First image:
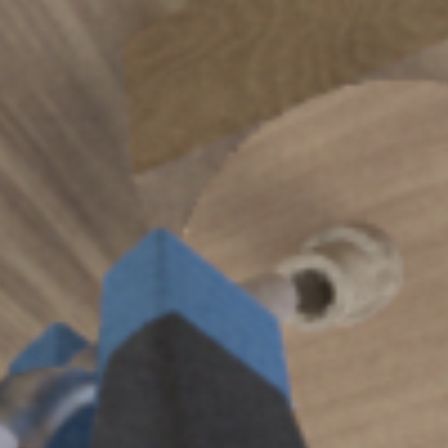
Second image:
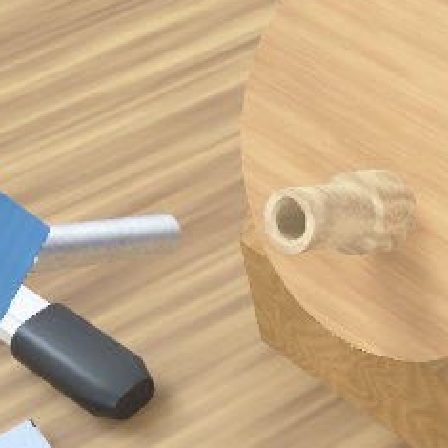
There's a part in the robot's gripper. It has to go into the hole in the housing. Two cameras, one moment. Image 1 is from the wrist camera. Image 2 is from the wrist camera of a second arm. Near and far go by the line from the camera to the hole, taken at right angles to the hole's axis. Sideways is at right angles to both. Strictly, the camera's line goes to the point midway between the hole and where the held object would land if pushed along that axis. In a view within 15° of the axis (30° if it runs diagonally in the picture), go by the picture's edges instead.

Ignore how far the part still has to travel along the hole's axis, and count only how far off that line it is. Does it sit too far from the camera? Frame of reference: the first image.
No.
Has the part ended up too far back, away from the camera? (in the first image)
No
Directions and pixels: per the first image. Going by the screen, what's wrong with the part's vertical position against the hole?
It's high
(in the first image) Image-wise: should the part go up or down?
Down
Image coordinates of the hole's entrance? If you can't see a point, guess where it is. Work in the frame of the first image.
[308, 293]
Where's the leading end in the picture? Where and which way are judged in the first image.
[272, 297]
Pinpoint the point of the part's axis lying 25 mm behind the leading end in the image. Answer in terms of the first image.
[192, 335]
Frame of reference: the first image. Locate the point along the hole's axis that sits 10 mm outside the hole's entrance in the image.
[286, 304]
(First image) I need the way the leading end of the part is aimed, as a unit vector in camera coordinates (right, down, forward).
[0.44, -0.21, 0.87]
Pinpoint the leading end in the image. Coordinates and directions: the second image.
[169, 234]
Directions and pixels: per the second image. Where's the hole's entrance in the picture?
[288, 221]
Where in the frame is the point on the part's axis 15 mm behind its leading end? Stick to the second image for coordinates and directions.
[94, 242]
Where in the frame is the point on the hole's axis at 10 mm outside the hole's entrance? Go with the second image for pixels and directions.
[247, 226]
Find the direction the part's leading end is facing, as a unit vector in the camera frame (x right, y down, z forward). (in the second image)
[0.54, -0.16, 0.83]
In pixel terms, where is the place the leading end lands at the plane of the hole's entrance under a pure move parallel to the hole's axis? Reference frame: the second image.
[270, 222]
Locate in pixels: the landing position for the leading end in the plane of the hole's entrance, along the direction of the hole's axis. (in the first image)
[326, 271]
